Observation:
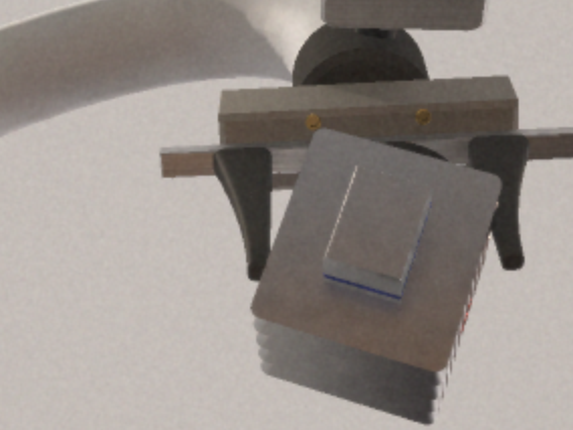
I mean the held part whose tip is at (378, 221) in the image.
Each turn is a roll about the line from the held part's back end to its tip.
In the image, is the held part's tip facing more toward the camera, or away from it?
Toward
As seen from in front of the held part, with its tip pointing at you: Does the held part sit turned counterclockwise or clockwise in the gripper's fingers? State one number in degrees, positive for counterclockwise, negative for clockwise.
-20
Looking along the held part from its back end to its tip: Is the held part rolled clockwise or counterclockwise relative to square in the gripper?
Counterclockwise
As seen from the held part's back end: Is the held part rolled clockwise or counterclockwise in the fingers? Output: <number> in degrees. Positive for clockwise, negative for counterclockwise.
-20
